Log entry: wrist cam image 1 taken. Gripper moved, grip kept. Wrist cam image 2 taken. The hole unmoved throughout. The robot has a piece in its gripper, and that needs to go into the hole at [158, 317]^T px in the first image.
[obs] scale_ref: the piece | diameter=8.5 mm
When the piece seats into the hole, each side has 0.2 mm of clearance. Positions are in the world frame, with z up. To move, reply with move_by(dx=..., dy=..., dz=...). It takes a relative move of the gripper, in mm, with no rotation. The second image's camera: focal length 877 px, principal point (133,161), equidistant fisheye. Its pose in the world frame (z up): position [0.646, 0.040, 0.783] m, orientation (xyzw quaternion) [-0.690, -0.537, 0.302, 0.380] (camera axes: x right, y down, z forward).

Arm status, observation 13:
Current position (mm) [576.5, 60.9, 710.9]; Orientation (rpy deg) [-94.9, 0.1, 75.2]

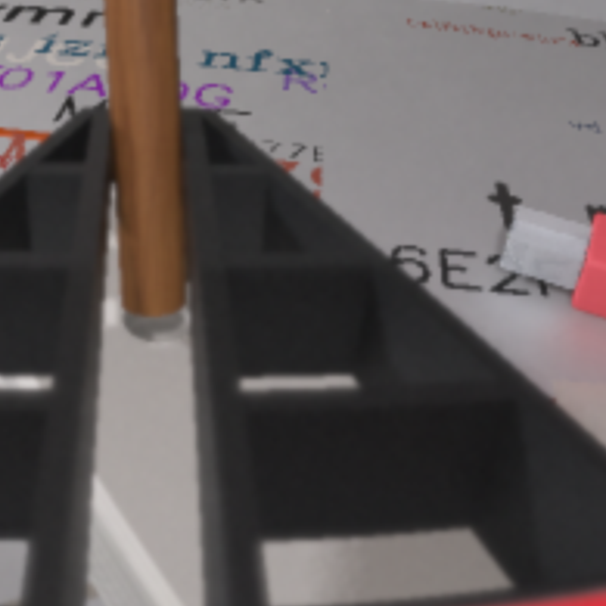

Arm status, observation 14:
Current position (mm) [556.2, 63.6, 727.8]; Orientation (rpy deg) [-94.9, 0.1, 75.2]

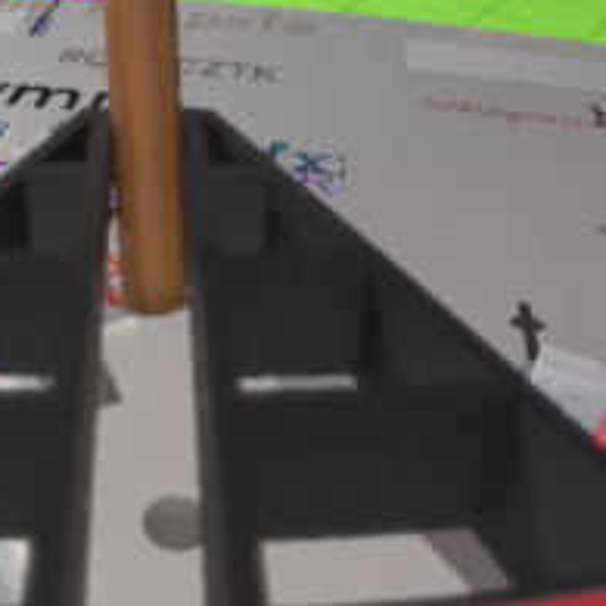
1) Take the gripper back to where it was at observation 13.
move_by(dx=20.3, dy=-2.7, dz=-16.9)
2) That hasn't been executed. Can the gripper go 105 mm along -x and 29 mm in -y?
move_by(dx=-105.0, dy=-29.0, dz=0.0)
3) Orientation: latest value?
[-94.9, 0.1, 75.2]
